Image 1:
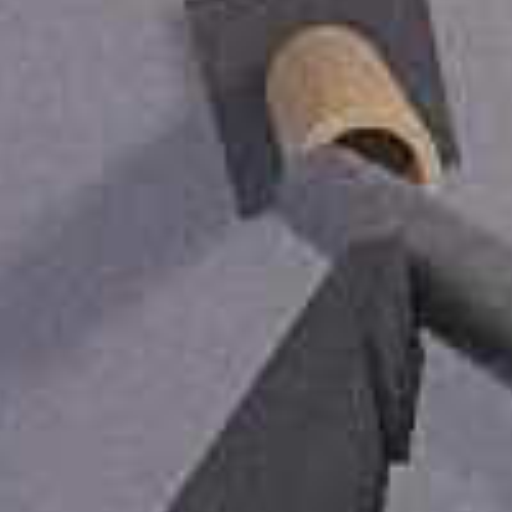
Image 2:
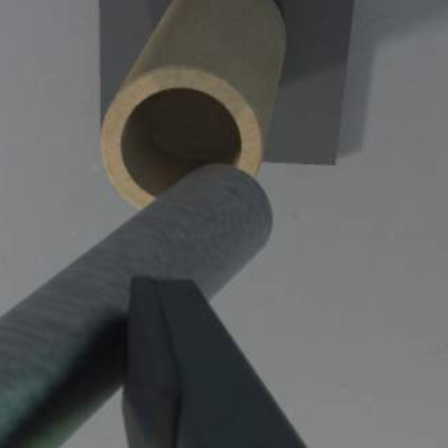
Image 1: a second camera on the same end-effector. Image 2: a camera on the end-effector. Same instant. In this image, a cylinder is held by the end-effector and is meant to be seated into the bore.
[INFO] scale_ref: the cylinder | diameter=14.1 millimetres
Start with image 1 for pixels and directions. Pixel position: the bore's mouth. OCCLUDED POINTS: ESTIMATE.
x=367, y=180
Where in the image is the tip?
x=322, y=192
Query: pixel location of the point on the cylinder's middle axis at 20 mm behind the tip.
x=386, y=233
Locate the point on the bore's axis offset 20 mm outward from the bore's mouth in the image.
x=388, y=230
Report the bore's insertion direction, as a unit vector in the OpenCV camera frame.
[-0.27, -0.31, 0.91]
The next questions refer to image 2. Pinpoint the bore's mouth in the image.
x=180, y=147
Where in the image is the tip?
x=222, y=214
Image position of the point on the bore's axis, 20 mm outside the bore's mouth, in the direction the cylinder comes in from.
x=158, y=203
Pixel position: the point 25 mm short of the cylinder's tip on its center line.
x=134, y=290
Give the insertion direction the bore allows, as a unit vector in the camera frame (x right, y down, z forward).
[0.27, -0.53, 0.80]
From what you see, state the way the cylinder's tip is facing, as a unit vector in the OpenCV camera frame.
[0.56, -0.46, 0.69]
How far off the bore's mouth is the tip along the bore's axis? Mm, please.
11.8 mm
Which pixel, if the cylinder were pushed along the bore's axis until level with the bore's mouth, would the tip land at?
x=231, y=181
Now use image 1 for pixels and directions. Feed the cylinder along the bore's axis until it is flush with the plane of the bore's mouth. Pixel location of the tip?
x=313, y=164
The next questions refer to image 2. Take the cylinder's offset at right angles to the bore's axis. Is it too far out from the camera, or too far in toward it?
Too far out from the camera, 2.7 mm.
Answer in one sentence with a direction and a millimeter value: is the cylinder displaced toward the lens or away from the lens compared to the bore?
It is displaced 2.7 mm away from the lens.
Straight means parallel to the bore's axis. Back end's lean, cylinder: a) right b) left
b
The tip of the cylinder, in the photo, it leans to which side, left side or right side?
right
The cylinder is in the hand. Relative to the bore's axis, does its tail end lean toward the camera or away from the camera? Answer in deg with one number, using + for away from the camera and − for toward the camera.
4
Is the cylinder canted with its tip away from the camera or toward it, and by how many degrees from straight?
Tip toward the camera, 4°
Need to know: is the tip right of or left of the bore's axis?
Right
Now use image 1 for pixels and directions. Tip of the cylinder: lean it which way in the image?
Right
